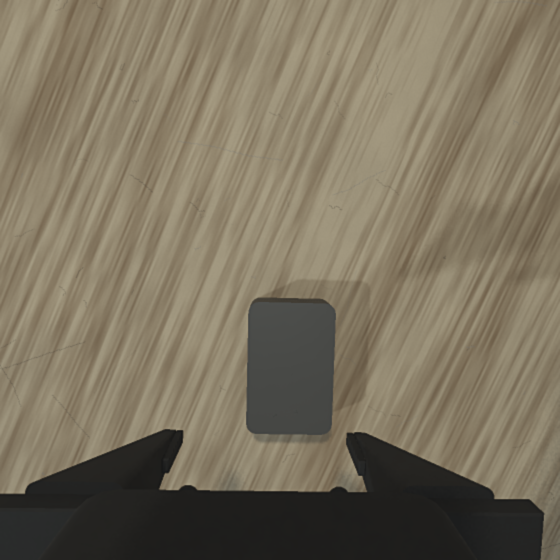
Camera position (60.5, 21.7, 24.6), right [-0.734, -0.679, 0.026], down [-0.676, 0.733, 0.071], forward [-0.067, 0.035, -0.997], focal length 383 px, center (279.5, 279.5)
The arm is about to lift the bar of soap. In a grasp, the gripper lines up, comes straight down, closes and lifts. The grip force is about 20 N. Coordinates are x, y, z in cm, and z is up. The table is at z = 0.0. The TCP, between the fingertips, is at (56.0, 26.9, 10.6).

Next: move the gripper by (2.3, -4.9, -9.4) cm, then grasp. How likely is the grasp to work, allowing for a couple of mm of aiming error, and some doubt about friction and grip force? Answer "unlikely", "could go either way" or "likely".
unlikely
